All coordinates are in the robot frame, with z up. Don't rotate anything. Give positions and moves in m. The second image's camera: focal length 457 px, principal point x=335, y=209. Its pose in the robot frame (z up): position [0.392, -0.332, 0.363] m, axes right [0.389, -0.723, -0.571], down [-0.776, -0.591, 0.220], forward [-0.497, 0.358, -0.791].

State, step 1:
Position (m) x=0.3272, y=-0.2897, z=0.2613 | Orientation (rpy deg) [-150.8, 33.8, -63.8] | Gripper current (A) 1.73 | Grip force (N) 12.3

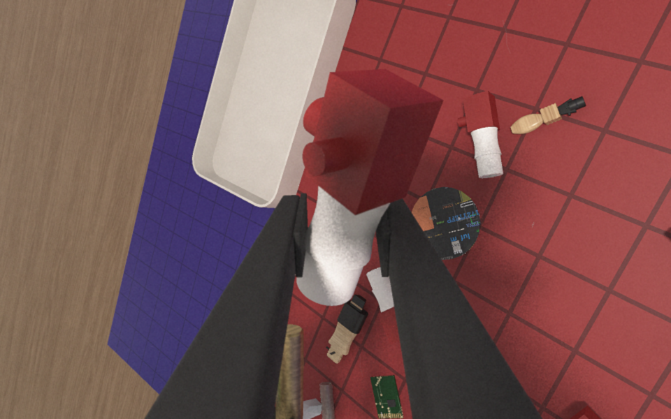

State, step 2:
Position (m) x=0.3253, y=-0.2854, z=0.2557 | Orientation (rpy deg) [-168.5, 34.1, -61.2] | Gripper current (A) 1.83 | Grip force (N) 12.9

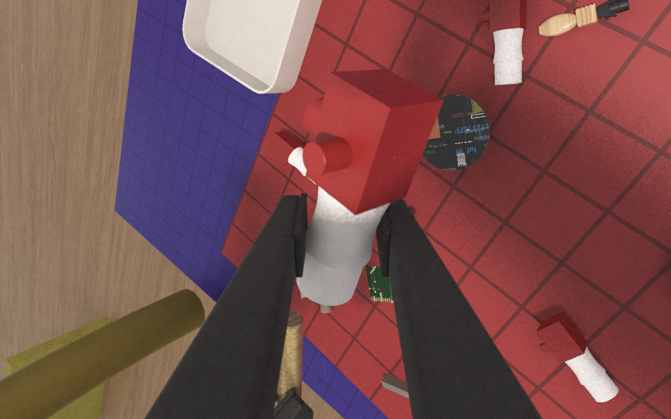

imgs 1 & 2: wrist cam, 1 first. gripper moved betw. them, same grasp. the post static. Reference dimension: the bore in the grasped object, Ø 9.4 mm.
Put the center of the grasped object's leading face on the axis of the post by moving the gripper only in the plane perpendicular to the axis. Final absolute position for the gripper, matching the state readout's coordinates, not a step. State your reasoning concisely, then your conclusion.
Now at x=0.3253, y=-0.2854, z=0.2557
Move by x=-0.0038, y=0.0085, z=0.0056
x: 0.3253 - 0.0038 = 0.3215
y: -0.2854 + 0.0085 = -0.2769
z: 0.2557 + 0.0056 = 0.2613
Answer: x=0.3215, y=-0.2769, z=0.2613

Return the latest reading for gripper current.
1.83 A

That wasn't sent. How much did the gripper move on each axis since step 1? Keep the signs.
x=-0.0019, y=0.0043, z=-0.0056
